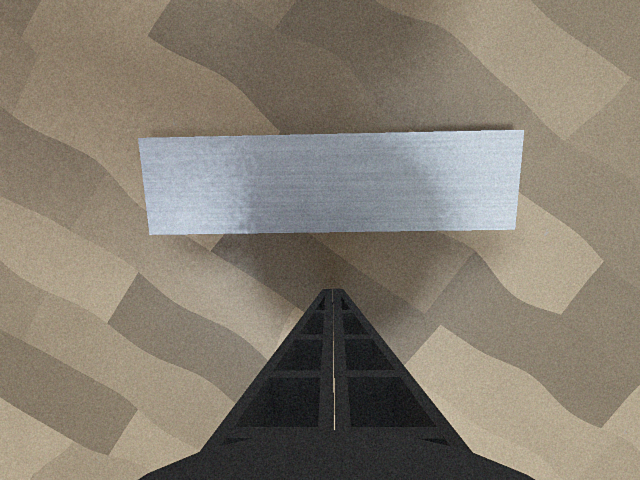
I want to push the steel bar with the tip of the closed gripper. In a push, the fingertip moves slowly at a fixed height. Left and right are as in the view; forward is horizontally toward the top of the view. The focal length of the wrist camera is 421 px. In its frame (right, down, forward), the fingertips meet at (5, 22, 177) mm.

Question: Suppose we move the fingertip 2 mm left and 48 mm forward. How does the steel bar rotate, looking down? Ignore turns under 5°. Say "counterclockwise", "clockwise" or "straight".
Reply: straight

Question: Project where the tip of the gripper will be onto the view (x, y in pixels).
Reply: (328, 178)

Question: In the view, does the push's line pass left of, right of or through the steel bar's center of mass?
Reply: Through it
